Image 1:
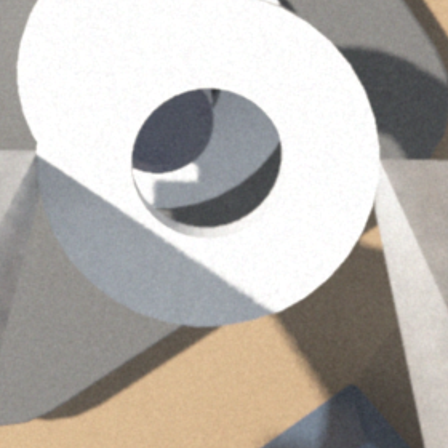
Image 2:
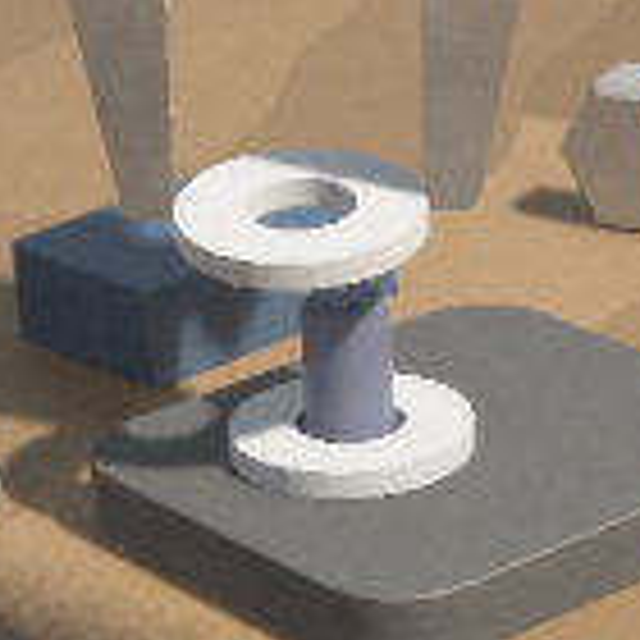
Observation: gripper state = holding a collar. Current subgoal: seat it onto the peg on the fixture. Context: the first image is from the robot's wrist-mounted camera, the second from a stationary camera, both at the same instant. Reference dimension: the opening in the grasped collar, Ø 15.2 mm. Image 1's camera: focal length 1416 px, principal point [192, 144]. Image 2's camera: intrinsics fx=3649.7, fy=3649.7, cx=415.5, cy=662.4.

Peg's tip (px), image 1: [157, 126]
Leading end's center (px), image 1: [206, 154]
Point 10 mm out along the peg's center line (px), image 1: [156, 156]
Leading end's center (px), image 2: [302, 231]
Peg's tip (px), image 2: [343, 290]
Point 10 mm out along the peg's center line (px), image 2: [339, 220]
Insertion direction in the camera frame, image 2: [0.04, 0.88, 0.46]
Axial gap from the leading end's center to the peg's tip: 8.7 mm
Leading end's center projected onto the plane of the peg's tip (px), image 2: [305, 292]
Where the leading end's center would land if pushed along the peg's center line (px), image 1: [204, 128]
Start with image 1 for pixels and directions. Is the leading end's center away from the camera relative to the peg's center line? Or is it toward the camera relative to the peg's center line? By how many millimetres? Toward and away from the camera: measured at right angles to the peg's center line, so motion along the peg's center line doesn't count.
Away, 0.4 mm
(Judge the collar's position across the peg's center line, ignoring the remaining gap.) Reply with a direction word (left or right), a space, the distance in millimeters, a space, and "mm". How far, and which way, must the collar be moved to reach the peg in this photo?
left 5.0 mm
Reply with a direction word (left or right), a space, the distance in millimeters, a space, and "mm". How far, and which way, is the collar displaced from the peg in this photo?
right 5.0 mm
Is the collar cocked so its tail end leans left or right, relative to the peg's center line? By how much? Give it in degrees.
Right, 0.6°
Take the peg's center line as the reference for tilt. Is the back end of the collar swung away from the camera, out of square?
No
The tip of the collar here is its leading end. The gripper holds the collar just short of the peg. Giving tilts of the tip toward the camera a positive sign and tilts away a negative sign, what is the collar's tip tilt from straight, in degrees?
-6.4°
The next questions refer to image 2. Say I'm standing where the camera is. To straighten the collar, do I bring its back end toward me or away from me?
Away
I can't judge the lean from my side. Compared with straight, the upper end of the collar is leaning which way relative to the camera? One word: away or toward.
toward
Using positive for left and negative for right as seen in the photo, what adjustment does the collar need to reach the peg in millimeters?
-5.0 mm
